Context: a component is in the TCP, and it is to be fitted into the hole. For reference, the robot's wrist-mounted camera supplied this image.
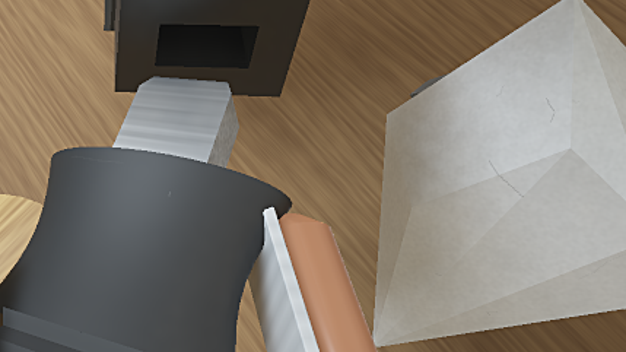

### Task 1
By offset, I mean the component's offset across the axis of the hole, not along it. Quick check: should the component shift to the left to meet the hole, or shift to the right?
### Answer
It should shift to the right.
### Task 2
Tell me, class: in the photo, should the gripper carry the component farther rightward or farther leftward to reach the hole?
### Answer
It should carry it farther rightward.
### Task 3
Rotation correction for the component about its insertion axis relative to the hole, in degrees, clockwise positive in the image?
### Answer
+18
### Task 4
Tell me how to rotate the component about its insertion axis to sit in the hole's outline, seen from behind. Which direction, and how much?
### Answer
Clockwise, 18 degrees
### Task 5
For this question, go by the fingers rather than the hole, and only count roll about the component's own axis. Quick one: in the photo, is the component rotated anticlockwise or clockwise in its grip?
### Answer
It's rotated anticlockwise in its grip.
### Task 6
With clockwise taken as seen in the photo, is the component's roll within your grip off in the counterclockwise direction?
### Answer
Yes
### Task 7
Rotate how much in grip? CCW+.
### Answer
-21°
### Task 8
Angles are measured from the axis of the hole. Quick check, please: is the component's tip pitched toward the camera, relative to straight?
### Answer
Yes
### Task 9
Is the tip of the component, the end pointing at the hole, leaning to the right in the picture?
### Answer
Yes
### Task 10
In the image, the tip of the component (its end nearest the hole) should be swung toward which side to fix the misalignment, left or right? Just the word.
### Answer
left
